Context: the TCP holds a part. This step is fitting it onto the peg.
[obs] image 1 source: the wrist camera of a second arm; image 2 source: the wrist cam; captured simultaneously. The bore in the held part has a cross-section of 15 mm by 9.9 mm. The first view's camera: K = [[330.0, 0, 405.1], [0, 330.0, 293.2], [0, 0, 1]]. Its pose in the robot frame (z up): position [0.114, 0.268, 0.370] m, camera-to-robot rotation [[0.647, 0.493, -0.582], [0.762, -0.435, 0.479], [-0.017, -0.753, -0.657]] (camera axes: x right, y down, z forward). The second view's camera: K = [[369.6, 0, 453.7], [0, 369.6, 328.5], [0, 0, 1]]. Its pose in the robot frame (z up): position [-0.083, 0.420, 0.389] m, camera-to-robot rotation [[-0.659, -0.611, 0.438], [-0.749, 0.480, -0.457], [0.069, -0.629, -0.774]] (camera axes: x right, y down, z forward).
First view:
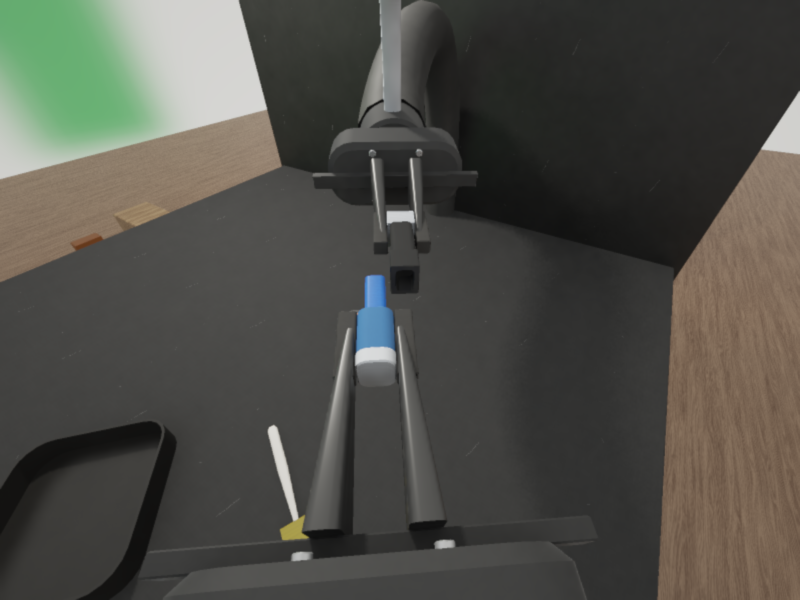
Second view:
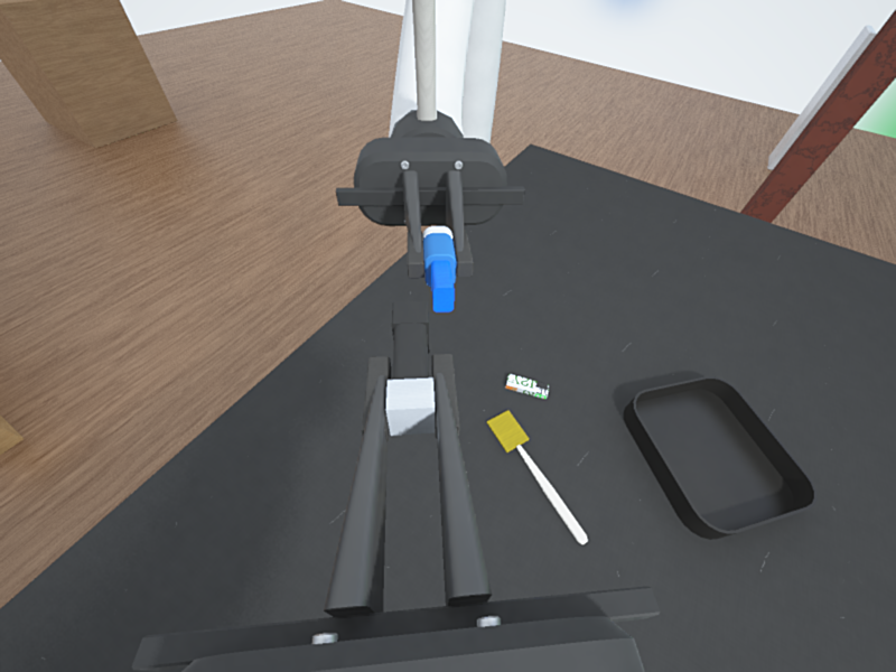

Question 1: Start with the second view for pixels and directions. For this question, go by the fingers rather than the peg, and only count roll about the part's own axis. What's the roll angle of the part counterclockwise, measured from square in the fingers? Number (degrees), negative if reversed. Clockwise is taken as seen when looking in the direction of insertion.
0
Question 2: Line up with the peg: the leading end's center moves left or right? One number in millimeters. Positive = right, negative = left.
+15.5
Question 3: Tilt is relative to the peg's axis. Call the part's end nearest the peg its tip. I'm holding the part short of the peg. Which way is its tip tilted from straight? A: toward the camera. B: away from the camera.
A
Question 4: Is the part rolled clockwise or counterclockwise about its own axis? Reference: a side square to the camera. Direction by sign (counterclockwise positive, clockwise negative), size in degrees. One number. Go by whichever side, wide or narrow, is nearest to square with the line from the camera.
+3
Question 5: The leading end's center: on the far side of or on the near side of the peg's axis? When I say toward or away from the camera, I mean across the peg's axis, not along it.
Far side
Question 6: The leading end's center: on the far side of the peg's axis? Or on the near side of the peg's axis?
Far side
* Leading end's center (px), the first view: (404, 280)
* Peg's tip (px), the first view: (375, 285)
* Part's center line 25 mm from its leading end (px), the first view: (402, 251)
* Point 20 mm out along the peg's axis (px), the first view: (375, 259)
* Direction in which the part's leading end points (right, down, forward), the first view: [0.06, 0.71, -0.70]
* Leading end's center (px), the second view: (411, 317)
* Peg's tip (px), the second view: (443, 300)
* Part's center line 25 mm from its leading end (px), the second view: (411, 360)
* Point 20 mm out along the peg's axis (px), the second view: (447, 330)
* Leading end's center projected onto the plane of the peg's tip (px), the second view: (411, 307)
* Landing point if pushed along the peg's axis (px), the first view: (405, 290)
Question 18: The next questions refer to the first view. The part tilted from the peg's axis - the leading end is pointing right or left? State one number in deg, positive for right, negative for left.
0
